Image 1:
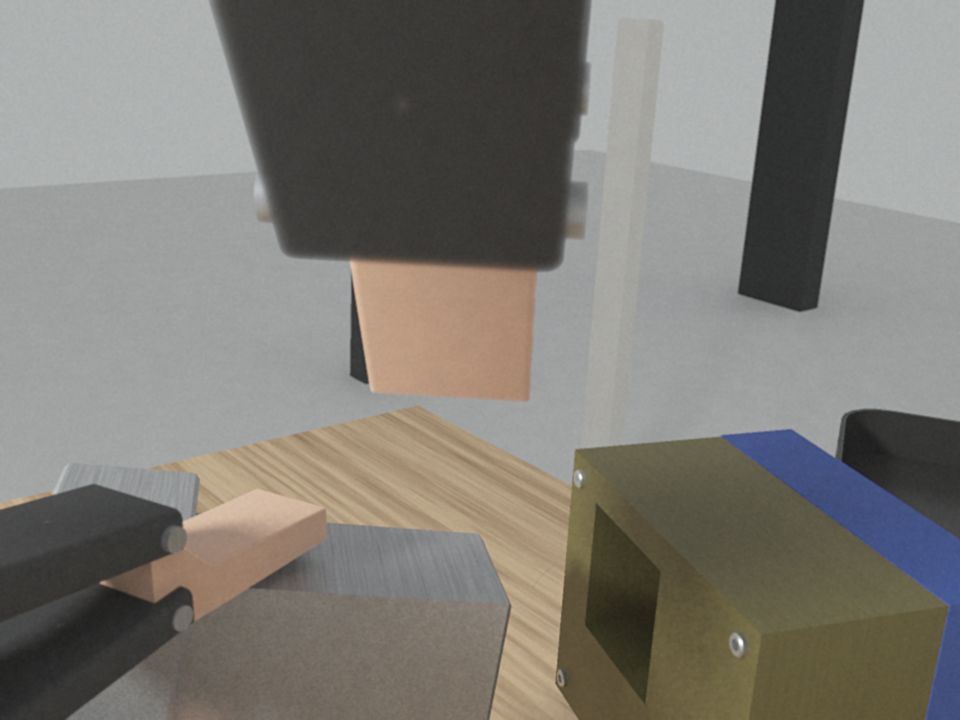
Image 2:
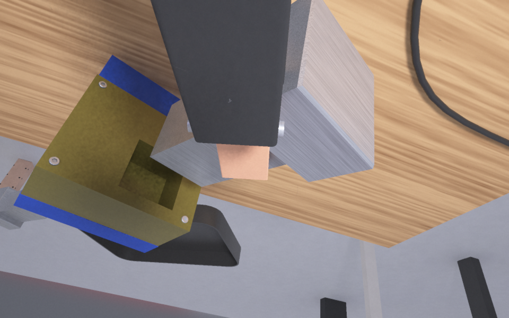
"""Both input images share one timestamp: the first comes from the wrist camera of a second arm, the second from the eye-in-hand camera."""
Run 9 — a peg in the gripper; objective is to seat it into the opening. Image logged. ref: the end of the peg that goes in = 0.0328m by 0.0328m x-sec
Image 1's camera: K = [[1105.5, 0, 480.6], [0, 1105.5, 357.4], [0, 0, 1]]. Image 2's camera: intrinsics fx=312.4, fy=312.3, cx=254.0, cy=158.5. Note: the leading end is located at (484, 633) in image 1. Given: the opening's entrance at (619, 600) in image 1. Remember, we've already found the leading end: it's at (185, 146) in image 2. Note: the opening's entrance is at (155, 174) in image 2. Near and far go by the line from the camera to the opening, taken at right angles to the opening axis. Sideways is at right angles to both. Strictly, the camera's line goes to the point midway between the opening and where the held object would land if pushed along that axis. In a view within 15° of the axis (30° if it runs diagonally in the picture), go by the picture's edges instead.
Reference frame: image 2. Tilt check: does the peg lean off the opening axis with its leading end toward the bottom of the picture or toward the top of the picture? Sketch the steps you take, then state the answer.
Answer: Leading end at (185, 146)
50 mm back along its center line: (253, 118)
If it were straight, that would be at (245, 98)
The difference has a component of 20.5 px toward the bottom of the picture
At about 2.33 px/mm, that's 20.5 / 2.33 = 8.8 mm
Its rear end leans asin(8.8 / 50) = 10° that way, so its leading end points toward the top of the picture
Final answer: Up

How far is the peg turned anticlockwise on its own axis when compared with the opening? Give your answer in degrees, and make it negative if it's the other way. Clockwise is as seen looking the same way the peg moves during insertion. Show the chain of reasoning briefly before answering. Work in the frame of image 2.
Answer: Across its leading end, its midline runs from (162, 131) to (207, 160)
Matched to the opening, that would run from (162, 130) to (206, 161)
So it's rolled about 2° anticlockwise
Final answer: 2

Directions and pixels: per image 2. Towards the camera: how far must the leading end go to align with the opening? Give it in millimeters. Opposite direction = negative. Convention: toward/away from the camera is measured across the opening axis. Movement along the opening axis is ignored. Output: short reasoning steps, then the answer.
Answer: Image 2: leading end at (185, 146), opening at (155, 174)
Image 1: leading end at (484, 633), opening at (619, 600)
Let g be the gap along the axis, d the offset away from image 2's camera, and s the offset downward in image 2
s ≈ -1.6 mm
In image 2 it looks 21.2 mm out along the axis: 0.56 g + 0.83 d + 0.01 s = 21.2
In image 1 it looks 30.6 mm out along the axis: 0.91 g + 0.35 d + 0.21 s = 30.6
Solving: g = 32.6 mm, d = 3.5 mm
Final answer: 3.5
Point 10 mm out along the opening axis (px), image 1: (579, 605)
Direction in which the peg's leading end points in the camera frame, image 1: [0.97, 0.11, 0.23]
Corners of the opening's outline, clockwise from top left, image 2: (139, 139), (186, 164), (172, 210), (118, 185)
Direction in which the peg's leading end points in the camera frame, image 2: [-0.73, 0.22, 0.65]
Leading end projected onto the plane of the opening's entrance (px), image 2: (158, 169)
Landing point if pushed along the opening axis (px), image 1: (617, 614)

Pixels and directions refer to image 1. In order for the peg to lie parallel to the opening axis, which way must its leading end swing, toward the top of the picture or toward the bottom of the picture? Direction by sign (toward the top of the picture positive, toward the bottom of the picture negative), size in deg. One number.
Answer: 10
